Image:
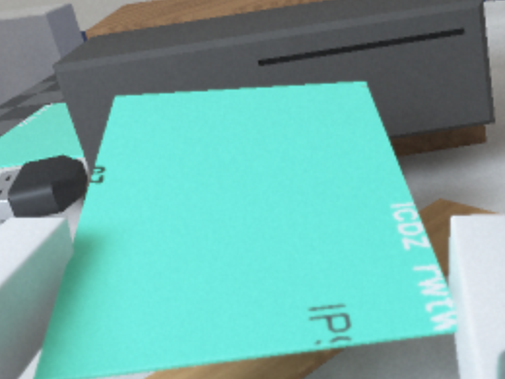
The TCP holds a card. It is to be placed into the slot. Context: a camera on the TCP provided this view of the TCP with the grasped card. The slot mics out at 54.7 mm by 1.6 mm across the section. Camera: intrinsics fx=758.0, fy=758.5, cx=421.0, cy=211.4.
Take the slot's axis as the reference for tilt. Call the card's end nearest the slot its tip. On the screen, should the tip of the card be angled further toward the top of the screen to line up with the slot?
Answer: No

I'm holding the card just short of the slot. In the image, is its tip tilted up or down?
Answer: Up

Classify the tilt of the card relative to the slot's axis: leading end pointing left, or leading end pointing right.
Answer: Left

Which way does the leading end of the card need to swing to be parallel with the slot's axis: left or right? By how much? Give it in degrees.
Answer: Right, 7°

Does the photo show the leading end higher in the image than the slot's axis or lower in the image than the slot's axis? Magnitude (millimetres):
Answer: Lower, 1.5 mm

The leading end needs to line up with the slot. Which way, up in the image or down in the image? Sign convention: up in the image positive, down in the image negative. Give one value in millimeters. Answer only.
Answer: 1.5

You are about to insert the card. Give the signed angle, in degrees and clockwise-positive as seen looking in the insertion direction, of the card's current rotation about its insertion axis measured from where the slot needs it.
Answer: +8°

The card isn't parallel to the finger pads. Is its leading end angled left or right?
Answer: Left
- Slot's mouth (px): [361, 47]
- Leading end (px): [244, 90]
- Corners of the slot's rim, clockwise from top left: [260, 59], [461, 28], [462, 34], [261, 66]
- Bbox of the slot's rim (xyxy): [260, 28, 462, 66]
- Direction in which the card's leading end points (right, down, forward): [-0.21, -0.53, 0.82]

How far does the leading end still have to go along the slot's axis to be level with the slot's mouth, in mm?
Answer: Unclear from nearly end-on: about 21 to 42 mm. A look from the side would help.
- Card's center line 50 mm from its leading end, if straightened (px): [207, 176]
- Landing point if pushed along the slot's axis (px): [259, 55]
